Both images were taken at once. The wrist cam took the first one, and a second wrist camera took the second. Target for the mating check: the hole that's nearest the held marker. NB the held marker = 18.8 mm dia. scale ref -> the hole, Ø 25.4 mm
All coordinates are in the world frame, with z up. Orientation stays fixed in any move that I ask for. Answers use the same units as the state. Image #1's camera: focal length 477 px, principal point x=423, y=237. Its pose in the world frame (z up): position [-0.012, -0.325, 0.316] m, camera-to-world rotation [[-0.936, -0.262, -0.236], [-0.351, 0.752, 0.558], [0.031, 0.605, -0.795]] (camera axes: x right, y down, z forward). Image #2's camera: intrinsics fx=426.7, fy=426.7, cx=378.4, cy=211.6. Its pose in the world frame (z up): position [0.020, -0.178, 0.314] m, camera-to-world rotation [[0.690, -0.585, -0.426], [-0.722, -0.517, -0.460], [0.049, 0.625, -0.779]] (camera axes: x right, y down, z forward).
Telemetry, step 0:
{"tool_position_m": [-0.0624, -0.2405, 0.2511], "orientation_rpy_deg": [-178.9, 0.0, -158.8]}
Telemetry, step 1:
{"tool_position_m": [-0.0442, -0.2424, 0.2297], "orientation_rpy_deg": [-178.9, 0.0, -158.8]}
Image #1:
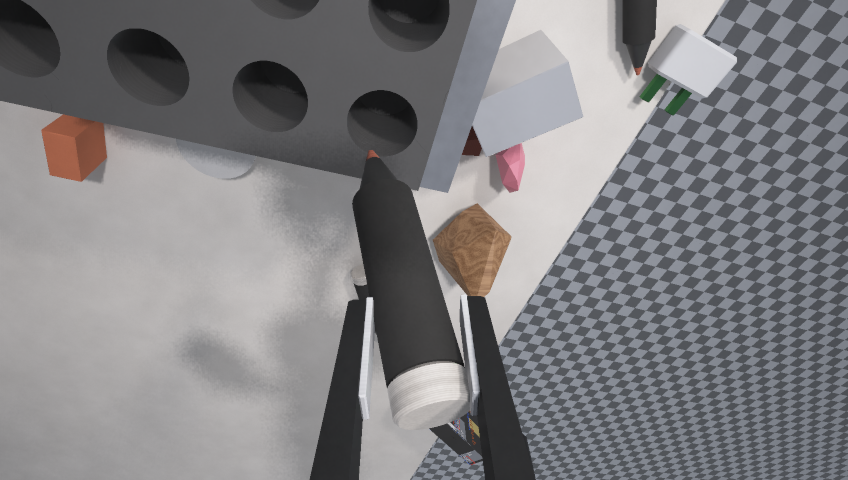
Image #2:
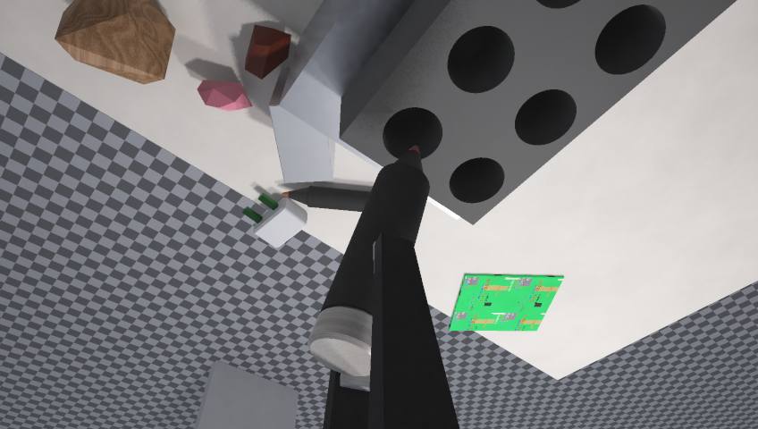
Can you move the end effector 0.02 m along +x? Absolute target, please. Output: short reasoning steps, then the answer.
Now at [-0.0442, -0.2424, 0.2297]
Move by [0.0200, 0.0000, 0.0000]
x: -0.0442 + 0.0200 = -0.0242
y: -0.2424 + 0.0000 = -0.2424
z: 0.2297 + 0.0000 = 0.2297
Answer: [-0.0242, -0.2424, 0.2297]
